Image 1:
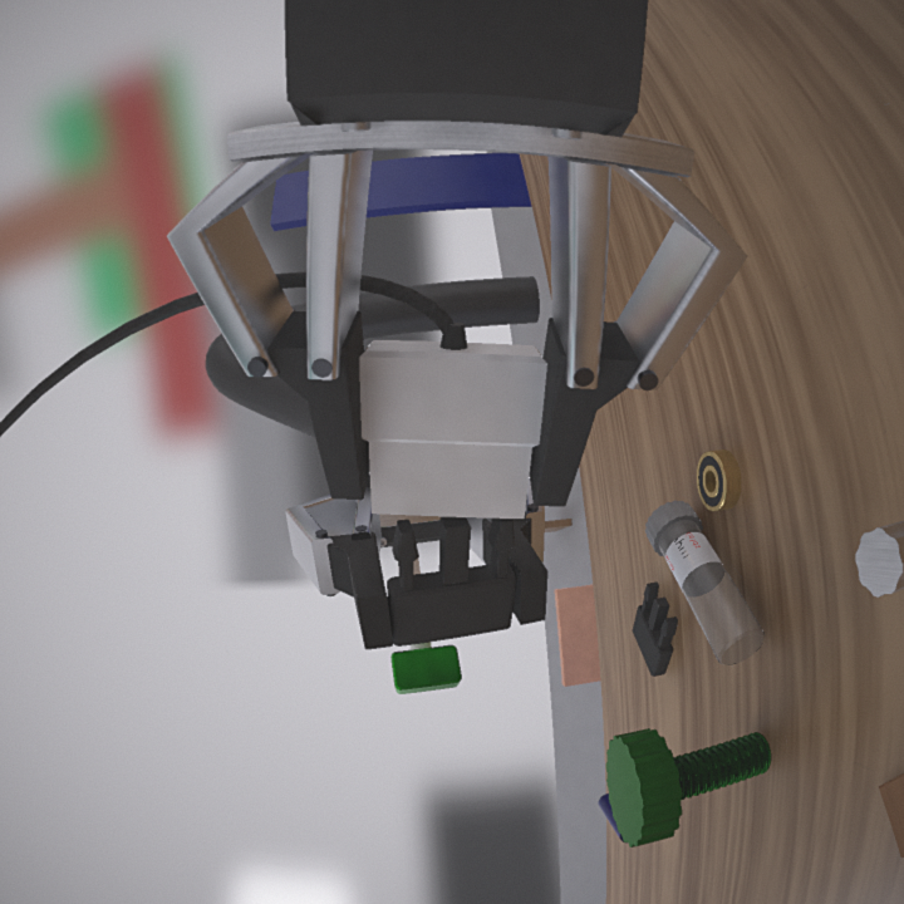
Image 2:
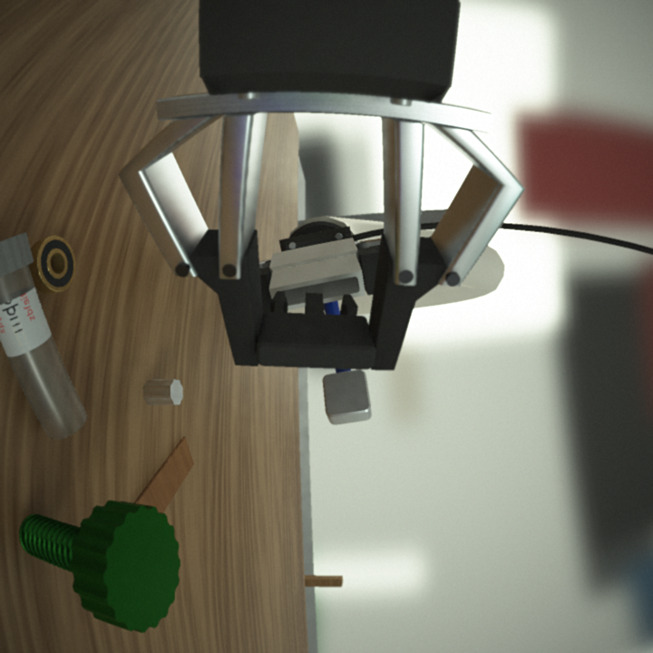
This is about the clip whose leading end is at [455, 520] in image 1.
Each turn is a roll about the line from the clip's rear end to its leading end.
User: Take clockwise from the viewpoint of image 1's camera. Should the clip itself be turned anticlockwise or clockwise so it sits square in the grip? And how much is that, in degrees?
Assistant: Clockwise, 2°

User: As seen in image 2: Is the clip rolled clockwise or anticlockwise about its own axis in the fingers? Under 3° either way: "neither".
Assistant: neither

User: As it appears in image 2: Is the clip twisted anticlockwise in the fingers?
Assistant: No

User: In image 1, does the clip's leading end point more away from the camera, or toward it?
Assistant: Toward
